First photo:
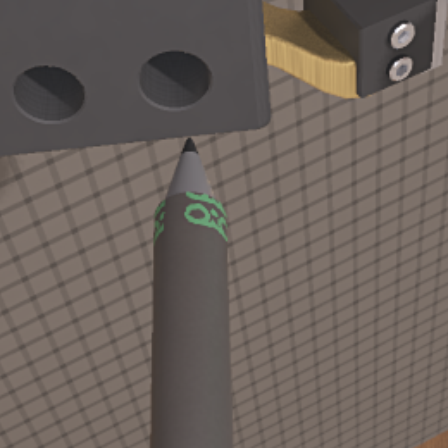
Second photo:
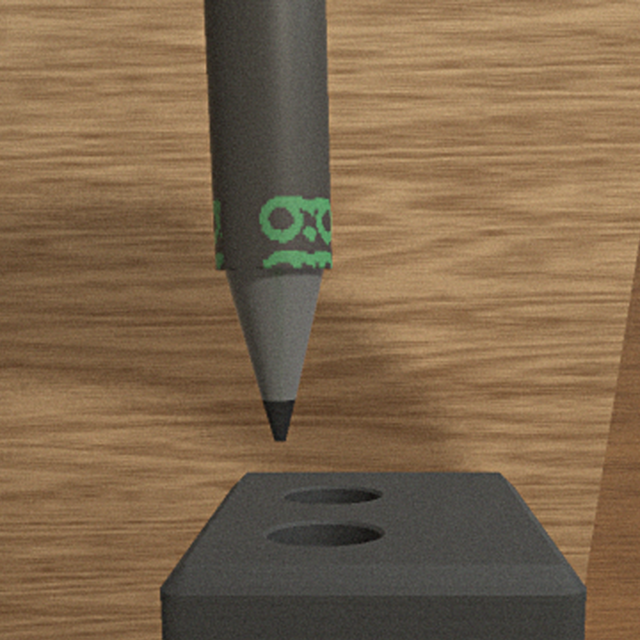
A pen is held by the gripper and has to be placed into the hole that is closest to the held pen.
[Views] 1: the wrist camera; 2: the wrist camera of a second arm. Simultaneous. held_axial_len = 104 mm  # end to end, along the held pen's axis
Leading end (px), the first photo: x=189, y=140
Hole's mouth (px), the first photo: x=174, y=81
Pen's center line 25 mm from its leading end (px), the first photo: x=190, y=267
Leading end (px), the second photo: x=280, y=441
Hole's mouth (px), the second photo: x=324, y=532
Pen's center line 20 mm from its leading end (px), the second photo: x=272, y=218
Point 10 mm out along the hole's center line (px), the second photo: x=322, y=429
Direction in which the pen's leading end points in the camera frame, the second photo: [0.02, 0.98, 0.21]
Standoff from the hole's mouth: 9 mm
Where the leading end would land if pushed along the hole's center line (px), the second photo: x=282, y=536
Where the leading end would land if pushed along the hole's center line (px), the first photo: x=188, y=100

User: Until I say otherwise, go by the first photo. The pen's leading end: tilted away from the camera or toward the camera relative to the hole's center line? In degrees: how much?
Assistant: 1° toward

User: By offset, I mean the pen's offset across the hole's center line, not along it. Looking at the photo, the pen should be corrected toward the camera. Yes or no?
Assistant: Yes

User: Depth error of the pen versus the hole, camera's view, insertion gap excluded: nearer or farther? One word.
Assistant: farther

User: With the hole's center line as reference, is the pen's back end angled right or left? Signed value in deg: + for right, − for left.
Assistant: 0

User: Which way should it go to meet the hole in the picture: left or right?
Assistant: Left

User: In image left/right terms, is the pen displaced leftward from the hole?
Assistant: No
